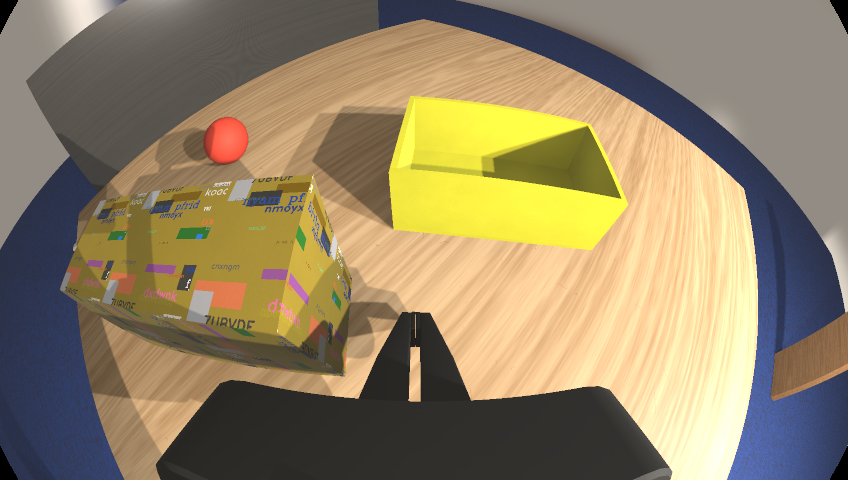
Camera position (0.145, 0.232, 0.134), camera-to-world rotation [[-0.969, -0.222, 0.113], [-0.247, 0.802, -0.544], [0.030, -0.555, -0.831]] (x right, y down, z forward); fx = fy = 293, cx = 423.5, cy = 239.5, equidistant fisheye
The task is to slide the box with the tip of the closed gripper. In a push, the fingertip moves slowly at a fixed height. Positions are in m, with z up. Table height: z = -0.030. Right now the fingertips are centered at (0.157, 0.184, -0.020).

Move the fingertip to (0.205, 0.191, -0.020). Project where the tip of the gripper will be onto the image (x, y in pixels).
(331, 308)

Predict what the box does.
It slides along with almost no turn.

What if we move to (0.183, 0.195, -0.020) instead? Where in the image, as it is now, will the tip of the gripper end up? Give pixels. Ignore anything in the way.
(365, 326)
